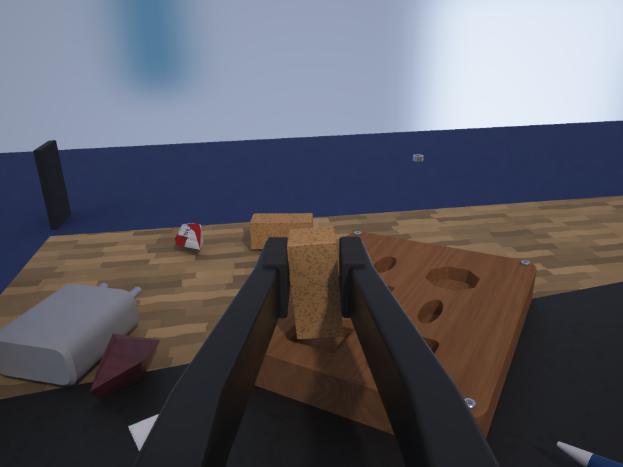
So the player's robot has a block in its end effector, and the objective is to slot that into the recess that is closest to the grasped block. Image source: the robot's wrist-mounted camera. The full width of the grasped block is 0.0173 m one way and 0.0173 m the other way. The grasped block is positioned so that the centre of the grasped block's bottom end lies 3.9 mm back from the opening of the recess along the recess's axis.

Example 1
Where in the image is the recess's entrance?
(321, 330)

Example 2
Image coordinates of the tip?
(320, 326)

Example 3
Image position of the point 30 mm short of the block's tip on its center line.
(313, 255)

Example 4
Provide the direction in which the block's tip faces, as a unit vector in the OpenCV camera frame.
[0.09, 0.94, 0.34]

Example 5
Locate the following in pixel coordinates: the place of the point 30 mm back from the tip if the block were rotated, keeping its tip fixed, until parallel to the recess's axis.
(318, 256)

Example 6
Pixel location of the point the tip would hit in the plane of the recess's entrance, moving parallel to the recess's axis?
(320, 335)

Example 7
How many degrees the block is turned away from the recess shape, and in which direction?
29° counterclockwise

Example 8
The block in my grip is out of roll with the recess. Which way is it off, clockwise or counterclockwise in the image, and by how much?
Counterclockwise, by 29°.

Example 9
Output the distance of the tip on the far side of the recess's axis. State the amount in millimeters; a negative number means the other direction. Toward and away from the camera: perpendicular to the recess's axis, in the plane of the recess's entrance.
-3.5

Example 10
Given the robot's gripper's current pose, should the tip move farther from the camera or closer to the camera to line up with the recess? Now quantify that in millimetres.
Farther, 3.5 mm

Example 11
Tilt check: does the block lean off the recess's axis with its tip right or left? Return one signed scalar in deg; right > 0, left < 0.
4

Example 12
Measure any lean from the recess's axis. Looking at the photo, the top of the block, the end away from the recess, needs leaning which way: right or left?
right

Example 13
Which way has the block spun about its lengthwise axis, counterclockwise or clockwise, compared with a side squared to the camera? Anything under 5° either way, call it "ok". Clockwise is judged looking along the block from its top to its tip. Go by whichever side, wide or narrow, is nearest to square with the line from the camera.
ok
